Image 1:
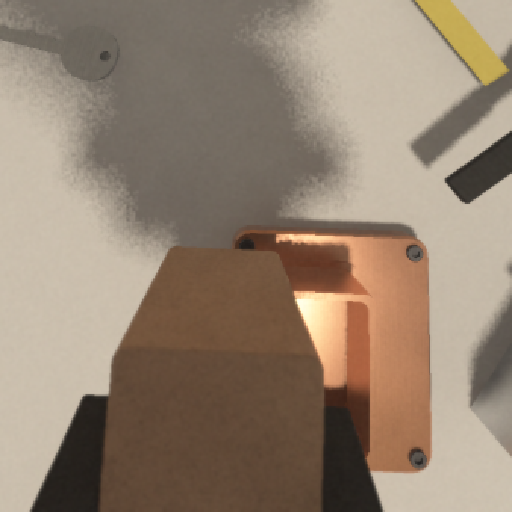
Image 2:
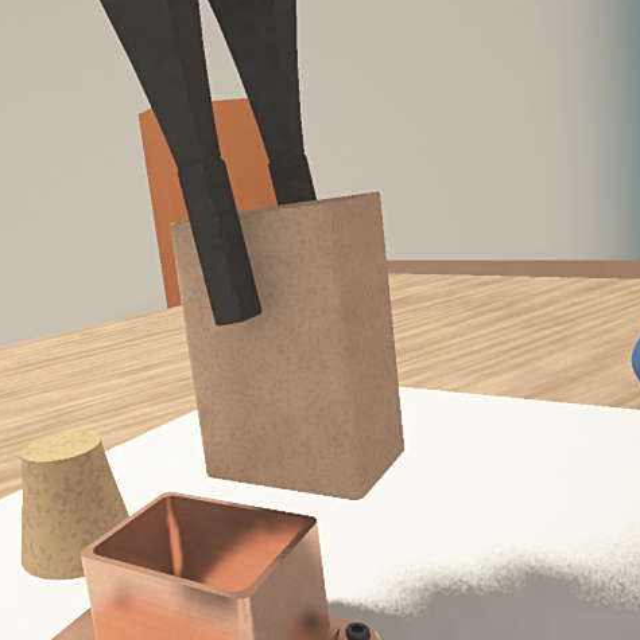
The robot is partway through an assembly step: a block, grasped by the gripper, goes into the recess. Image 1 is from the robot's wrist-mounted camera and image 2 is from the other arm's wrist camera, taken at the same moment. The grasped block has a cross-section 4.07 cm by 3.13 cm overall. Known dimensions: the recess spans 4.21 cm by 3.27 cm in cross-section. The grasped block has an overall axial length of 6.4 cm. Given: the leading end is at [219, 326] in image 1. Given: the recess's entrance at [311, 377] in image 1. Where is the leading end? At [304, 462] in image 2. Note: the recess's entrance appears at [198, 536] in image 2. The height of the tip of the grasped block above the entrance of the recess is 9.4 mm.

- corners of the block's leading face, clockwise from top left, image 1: [167, 245], [280, 251], [274, 412], [156, 406]
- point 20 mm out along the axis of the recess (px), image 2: [186, 456]
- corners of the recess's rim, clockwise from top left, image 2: [87, 552], [167, 494], [310, 519], [241, 594]
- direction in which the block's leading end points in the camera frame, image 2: [0.15, 0.98, 0.16]
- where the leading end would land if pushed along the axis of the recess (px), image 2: [309, 497]
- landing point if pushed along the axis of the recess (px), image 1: [220, 314]
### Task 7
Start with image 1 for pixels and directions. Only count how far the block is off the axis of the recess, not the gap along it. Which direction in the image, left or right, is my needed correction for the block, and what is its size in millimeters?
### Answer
Right, 22.8 mm
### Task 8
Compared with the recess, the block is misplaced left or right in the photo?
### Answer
Left
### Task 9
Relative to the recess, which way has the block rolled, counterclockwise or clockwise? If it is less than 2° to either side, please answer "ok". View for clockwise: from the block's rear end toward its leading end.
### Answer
ok
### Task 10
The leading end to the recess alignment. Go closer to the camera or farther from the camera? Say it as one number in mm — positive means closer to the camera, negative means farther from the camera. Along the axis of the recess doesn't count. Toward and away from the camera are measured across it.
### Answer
-21.2
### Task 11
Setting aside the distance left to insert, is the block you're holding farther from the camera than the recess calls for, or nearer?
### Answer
Nearer
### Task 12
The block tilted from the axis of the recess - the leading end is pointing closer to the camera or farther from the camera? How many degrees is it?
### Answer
0°
